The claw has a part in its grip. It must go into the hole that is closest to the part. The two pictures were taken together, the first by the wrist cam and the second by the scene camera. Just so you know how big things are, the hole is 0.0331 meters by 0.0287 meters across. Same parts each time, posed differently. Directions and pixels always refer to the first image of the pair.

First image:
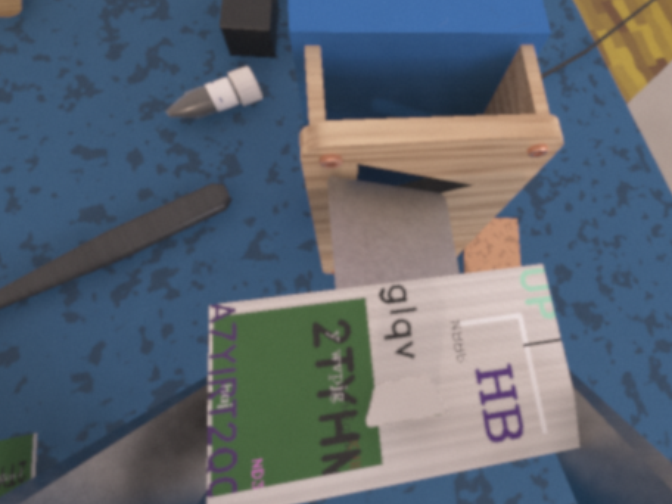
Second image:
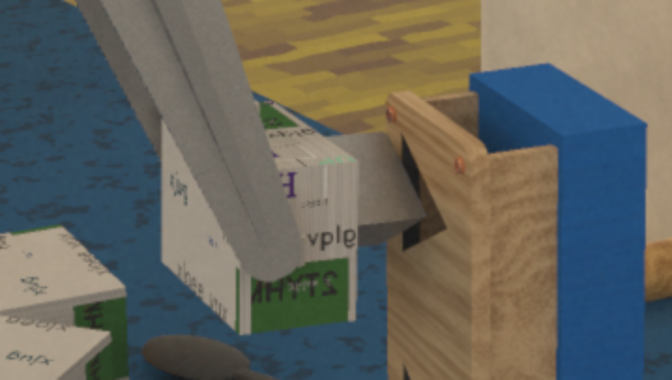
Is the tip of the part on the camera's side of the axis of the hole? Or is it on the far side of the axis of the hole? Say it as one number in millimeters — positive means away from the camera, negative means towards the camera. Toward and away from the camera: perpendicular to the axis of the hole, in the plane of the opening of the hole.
-0.7

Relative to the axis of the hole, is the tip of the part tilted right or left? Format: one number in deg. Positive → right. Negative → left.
-1
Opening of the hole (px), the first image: [396, 190]
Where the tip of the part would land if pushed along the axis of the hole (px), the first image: [369, 192]

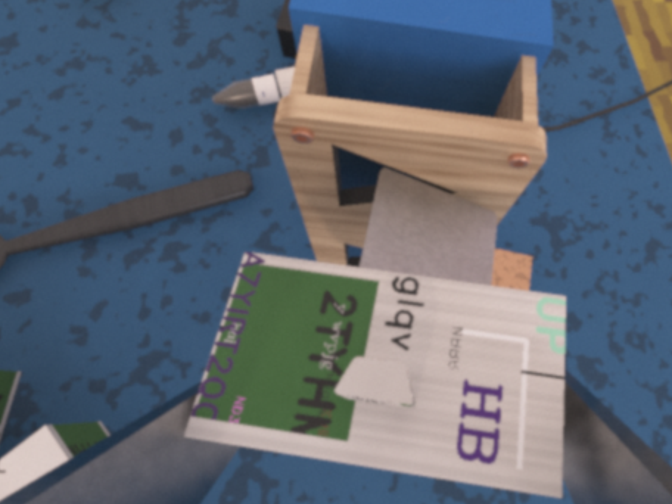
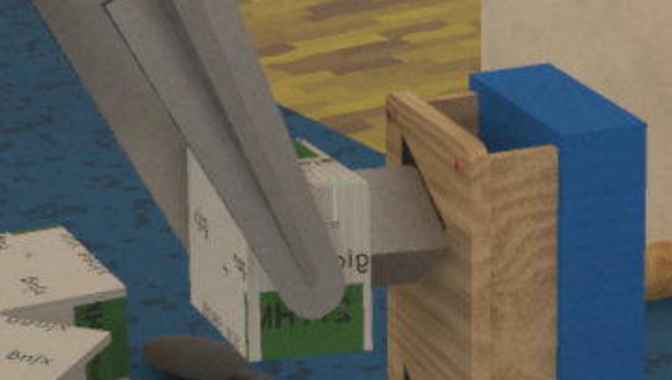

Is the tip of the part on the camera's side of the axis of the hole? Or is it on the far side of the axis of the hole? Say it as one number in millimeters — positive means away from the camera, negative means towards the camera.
3.6

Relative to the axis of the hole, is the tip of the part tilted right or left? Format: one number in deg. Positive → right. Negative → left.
5
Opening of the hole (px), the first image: [377, 184]
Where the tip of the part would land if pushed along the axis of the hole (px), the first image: [424, 194]
